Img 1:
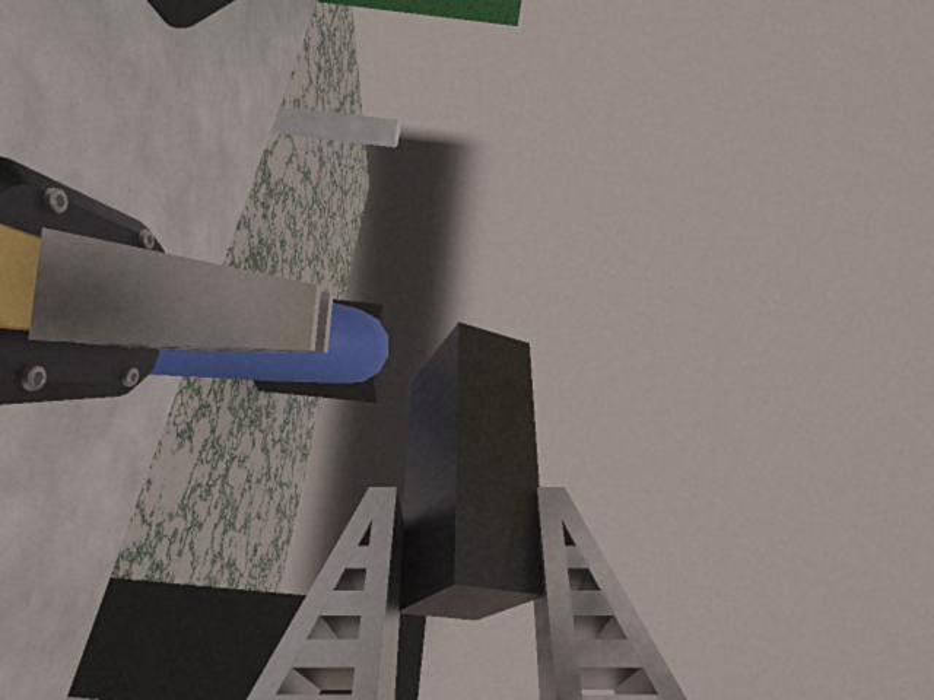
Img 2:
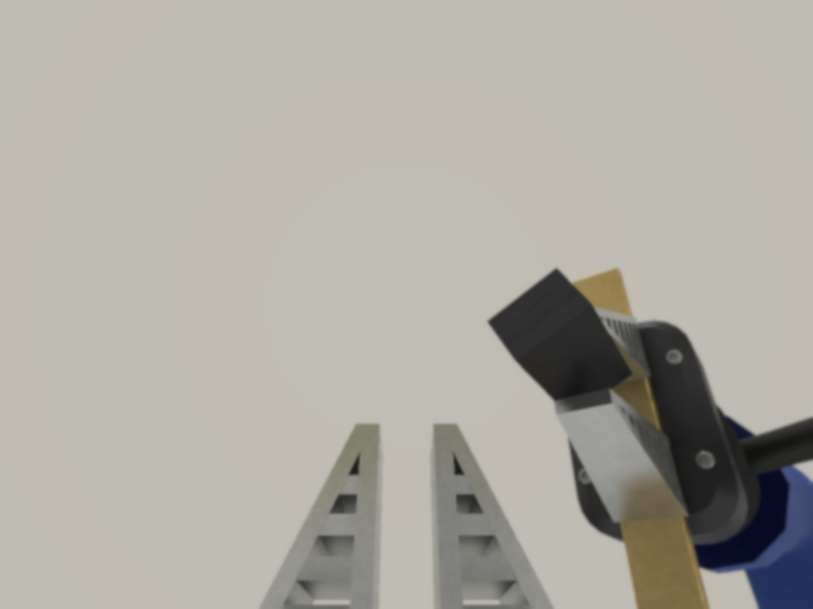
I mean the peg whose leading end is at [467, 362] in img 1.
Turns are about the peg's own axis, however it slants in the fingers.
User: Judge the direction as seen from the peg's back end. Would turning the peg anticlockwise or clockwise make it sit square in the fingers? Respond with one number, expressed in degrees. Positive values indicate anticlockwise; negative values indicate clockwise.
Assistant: +26.3
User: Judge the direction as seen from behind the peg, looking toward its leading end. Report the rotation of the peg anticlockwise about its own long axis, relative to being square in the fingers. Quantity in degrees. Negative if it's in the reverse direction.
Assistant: -26.3
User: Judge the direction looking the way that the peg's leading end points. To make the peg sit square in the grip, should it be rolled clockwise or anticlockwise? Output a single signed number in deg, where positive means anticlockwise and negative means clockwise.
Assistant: +26.3
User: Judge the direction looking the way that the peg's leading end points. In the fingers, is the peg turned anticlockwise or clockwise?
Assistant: Clockwise
